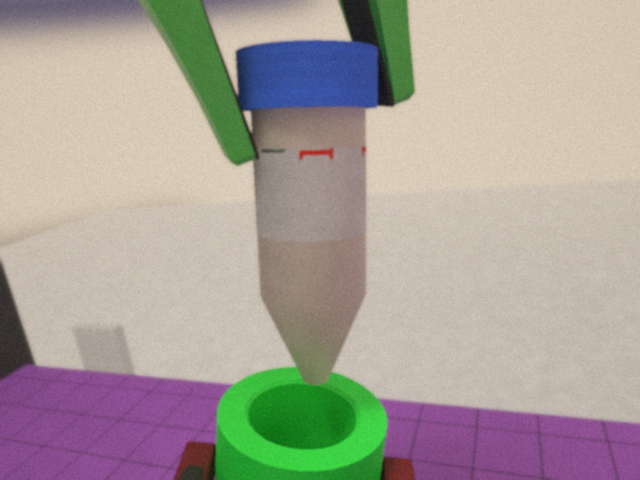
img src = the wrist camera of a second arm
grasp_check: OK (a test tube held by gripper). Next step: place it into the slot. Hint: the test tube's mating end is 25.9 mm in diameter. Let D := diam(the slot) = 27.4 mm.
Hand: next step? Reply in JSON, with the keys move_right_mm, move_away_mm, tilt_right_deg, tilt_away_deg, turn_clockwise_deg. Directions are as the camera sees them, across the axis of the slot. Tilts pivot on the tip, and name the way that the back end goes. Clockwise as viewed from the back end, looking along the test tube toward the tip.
{"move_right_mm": -2.6, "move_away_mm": -3.0, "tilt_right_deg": 6, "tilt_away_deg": -3, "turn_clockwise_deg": 0}

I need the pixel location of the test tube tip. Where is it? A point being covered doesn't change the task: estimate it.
(315, 378)

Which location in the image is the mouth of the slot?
(302, 410)

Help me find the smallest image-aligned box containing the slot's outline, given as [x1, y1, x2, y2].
[248, 380, 356, 446]

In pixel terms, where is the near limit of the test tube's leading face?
(315, 385)

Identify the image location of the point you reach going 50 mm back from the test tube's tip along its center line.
(310, 182)

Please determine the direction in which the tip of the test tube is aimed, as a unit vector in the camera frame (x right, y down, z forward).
[0.02, 0.97, 0.22]

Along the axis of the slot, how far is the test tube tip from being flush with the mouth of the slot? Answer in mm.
7.5 mm

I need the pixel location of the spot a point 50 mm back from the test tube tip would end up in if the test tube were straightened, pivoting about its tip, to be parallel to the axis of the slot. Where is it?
(333, 184)
